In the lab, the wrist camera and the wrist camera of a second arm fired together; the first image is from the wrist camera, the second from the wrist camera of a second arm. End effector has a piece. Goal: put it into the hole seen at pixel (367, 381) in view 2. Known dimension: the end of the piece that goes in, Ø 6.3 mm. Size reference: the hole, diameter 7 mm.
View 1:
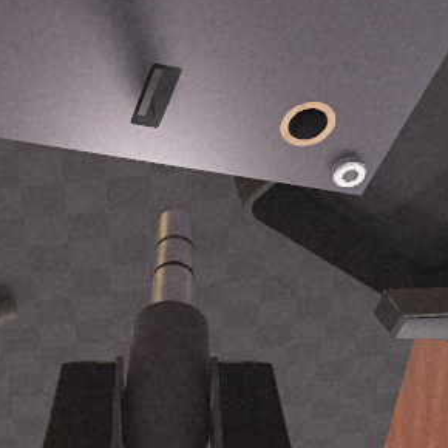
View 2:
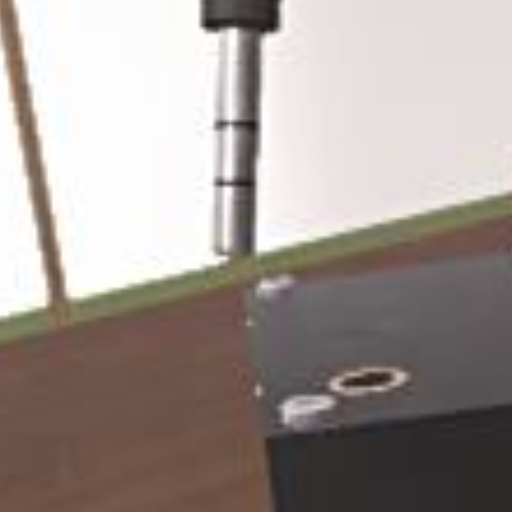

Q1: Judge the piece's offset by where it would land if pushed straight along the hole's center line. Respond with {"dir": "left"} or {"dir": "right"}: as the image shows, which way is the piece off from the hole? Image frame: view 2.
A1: {"dir": "left"}
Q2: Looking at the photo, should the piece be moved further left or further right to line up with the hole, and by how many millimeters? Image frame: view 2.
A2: Further right, 15.3 mm
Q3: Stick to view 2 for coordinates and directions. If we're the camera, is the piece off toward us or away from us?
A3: away from us
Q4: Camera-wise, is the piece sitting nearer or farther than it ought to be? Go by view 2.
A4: farther
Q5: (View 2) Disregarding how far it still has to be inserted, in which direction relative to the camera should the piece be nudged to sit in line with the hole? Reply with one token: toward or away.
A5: toward
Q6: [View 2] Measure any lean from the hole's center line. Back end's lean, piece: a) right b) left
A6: a
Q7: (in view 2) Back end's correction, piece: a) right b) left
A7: b
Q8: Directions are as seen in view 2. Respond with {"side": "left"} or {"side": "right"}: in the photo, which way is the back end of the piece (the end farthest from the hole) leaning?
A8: {"side": "right"}
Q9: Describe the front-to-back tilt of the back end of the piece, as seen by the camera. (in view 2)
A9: Leaning away from the camera
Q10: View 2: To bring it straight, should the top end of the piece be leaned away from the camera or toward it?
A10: Lean it 14.8 degrees toward the camera.
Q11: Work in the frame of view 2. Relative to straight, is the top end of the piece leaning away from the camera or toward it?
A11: It leans 14.8 degrees away from the camera.
